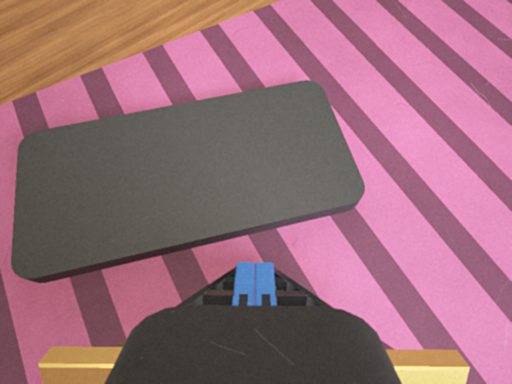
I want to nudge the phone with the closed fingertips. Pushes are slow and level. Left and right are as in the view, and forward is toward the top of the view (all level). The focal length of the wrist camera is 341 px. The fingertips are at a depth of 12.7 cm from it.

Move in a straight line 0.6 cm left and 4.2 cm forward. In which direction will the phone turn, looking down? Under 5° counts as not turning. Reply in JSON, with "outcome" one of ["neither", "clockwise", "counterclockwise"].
{"outcome": "counterclockwise"}
